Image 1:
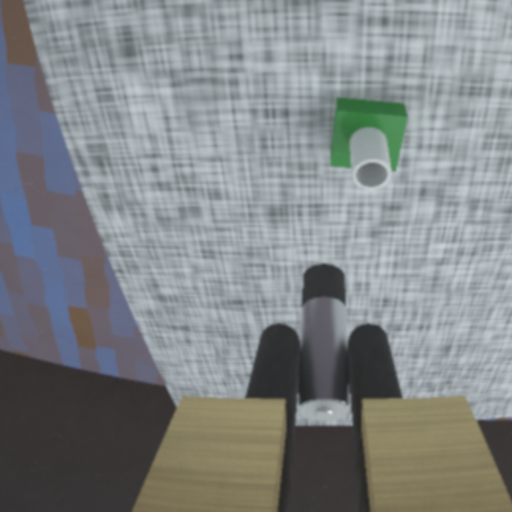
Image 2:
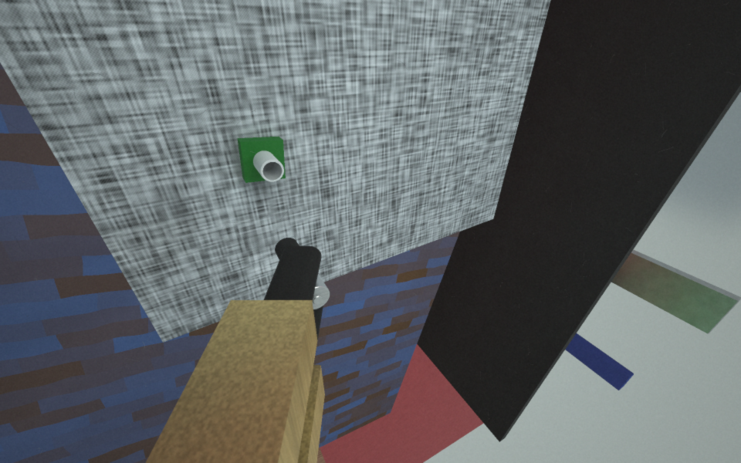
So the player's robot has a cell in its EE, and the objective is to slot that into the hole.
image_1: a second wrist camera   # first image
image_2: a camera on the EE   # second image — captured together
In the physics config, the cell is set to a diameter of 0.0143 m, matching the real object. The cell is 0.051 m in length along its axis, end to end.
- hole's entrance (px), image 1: (371, 175)
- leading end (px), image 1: (323, 276)
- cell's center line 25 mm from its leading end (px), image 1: (323, 338)
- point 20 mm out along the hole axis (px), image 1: (374, 204)
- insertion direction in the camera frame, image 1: [0.00, -0.67, 0.74]
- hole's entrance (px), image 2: (272, 171)
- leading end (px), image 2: (286, 247)
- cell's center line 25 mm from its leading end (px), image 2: (299, 270)
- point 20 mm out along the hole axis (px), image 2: (280, 179)
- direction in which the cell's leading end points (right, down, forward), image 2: [-0.50, -0.46, 0.73]
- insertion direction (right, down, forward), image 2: [-0.50, -0.46, 0.73]
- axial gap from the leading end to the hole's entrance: 73.3 mm
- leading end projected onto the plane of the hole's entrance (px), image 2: (258, 200)
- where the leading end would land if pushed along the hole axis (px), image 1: (323, 148)

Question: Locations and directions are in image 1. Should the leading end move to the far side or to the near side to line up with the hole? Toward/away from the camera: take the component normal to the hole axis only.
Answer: far side

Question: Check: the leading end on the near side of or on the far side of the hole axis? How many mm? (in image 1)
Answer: 16.7 mm to the near side
